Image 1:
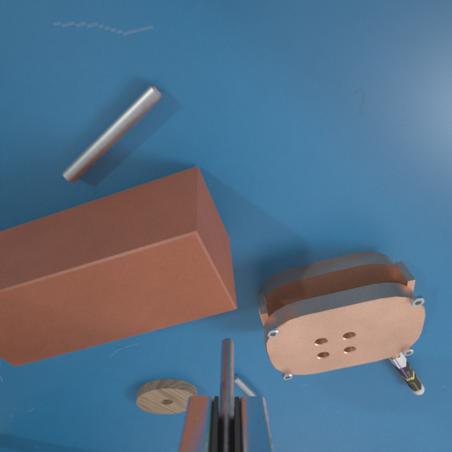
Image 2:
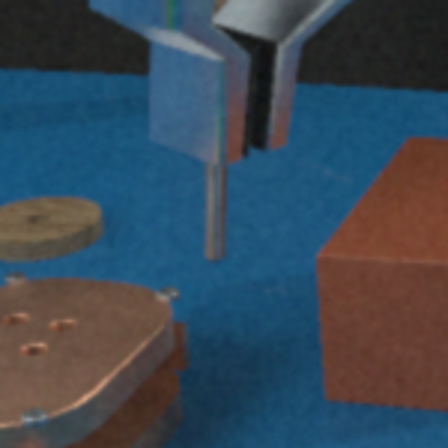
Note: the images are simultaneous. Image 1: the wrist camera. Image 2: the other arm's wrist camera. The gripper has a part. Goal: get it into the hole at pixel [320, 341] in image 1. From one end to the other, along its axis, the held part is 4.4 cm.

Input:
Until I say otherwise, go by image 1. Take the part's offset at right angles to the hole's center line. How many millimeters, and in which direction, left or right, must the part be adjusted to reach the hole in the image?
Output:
38.6 mm, right

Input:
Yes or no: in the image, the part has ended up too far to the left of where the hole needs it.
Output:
Yes

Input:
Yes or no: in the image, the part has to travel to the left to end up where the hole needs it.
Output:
No

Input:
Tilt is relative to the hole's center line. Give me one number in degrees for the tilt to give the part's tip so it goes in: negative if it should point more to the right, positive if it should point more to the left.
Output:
+4°

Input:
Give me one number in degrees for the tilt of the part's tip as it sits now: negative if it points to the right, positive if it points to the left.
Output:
-4°

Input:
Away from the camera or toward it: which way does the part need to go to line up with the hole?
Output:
away

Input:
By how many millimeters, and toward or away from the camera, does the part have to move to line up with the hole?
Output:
17.6 mm away from the camera.

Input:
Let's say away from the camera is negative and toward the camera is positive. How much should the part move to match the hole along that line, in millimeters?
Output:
-17.6 mm

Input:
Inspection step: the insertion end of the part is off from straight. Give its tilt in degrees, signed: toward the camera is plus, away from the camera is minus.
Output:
-4°

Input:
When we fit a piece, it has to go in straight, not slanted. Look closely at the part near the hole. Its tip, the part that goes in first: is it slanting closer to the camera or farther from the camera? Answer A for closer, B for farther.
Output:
B
